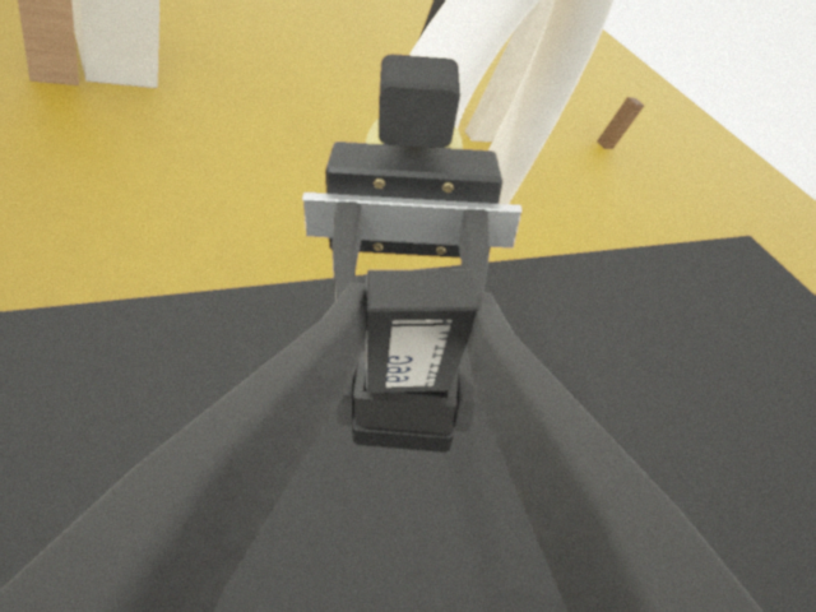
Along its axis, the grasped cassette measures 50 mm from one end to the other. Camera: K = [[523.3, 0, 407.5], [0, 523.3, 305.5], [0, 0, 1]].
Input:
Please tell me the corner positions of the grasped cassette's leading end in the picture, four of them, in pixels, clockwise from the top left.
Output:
(367, 360), (444, 358), (447, 389), (368, 391)
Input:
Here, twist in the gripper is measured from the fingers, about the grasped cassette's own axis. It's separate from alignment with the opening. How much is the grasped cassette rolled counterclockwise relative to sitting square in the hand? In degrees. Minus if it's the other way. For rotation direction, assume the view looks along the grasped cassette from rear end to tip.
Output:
8
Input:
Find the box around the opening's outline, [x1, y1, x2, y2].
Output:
[362, 358, 448, 398]
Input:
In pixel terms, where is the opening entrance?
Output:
(406, 377)
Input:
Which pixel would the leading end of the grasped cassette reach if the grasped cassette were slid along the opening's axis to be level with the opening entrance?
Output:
(406, 377)
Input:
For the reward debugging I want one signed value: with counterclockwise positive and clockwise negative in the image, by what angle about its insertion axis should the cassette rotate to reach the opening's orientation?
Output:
-8°
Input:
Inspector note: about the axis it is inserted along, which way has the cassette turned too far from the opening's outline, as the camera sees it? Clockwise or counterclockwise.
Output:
counterclockwise
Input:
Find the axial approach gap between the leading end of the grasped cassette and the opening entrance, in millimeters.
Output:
1.7 mm
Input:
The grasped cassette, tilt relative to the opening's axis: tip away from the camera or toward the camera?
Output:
Away
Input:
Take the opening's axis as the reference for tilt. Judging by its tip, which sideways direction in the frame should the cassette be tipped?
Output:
Right
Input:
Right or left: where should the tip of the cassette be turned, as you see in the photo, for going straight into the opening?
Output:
right
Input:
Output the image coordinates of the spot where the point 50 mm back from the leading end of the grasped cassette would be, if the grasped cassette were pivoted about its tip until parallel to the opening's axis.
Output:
(415, 265)
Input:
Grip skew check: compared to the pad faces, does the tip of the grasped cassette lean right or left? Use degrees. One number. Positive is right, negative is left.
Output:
-3
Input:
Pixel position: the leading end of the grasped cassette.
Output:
(407, 374)
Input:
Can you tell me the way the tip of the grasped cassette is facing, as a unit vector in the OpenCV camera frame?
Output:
[-0.08, 0.53, 0.85]
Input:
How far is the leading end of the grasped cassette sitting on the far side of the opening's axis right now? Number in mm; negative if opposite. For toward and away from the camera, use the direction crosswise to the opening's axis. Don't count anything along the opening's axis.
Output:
0.0
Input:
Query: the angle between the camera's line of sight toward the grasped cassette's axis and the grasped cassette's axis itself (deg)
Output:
25°
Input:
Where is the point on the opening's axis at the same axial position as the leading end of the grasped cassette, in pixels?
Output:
(407, 374)
